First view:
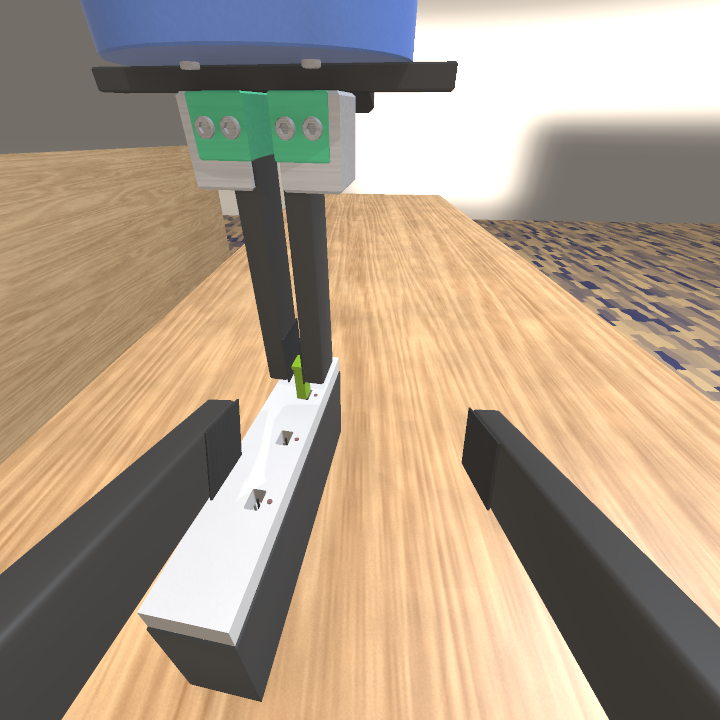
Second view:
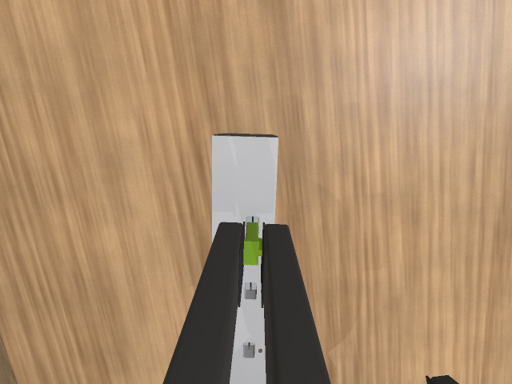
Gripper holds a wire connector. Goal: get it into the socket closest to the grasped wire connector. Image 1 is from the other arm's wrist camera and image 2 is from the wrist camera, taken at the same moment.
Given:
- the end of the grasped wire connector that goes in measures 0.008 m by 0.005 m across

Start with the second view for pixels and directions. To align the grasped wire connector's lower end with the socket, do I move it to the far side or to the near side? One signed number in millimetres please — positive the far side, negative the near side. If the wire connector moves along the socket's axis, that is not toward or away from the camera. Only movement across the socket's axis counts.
-1.8

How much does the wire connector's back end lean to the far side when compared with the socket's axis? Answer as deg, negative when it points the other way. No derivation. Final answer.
3

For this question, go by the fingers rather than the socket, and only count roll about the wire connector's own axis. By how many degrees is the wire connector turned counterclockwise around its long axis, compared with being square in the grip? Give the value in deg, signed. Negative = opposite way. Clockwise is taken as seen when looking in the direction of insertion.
0

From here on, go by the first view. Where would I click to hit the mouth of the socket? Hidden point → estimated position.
[305, 394]

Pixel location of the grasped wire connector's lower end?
[304, 394]

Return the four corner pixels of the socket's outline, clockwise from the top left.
[302, 388], [312, 389], [308, 400], [297, 398]

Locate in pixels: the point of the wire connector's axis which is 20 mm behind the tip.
[300, 362]

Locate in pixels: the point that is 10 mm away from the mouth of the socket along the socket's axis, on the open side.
[303, 378]

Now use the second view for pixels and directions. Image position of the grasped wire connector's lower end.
[252, 230]

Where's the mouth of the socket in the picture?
[252, 225]

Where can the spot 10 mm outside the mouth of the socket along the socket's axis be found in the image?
[252, 233]

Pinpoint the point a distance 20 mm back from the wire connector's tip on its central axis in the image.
[251, 252]

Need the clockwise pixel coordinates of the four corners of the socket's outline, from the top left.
[246, 215], [259, 216], [258, 235], [245, 234]

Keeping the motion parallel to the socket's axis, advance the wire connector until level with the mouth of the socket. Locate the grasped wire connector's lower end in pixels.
[252, 229]

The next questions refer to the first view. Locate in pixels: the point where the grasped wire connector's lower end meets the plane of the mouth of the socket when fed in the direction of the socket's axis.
[304, 396]

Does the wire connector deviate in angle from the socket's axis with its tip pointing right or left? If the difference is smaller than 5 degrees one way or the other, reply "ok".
ok
